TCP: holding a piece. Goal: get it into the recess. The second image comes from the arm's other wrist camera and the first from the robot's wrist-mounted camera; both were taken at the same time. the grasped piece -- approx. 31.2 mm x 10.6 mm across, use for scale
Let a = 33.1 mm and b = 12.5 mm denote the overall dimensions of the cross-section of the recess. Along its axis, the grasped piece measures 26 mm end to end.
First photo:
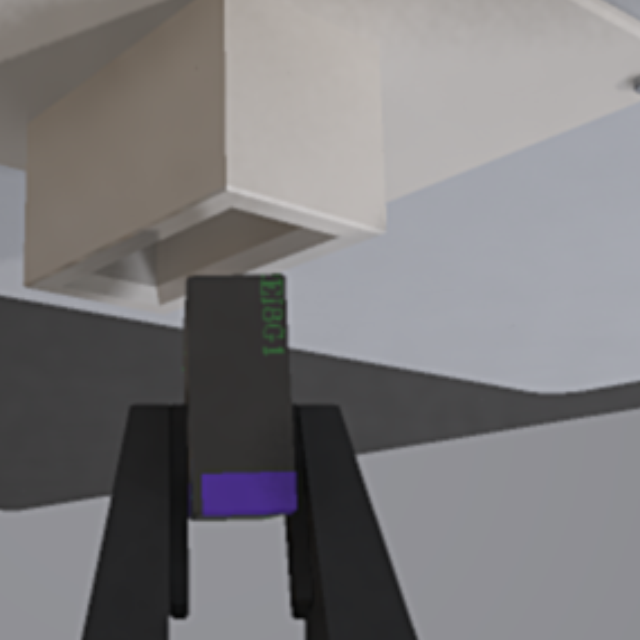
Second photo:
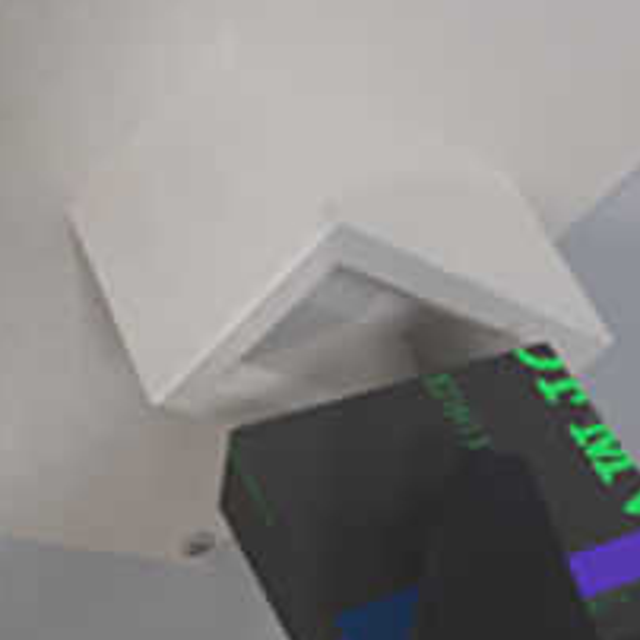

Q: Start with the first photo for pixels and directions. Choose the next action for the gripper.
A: Tilt the piece's rear end 3° closer to the camera, pivoting on its leading end. Twist it 36° clockwise, as seen from its rear end. Shift the piece 5 mm left and 6 mm farther from the camera. Then push it straight in.
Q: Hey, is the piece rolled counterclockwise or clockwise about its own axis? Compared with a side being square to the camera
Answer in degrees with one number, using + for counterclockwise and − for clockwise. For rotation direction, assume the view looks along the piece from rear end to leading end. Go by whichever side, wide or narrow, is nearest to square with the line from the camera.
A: -4
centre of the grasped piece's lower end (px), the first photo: (227, 305)
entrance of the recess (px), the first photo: (190, 263)
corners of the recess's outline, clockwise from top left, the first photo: (81, 285), (234, 216), (316, 237), (155, 300)
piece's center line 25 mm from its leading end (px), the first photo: (235, 513)
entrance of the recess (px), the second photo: (403, 371)
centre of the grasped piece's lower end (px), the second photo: (382, 418)
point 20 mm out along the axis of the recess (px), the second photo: (495, 541)
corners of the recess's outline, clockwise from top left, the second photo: (241, 377), (336, 284), (544, 366), (457, 442)
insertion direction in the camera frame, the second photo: [-0.40, -0.79, 0.46]
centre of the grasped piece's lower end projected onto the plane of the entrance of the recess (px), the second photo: (349, 355)
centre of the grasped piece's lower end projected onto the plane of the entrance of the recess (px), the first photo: (227, 246)
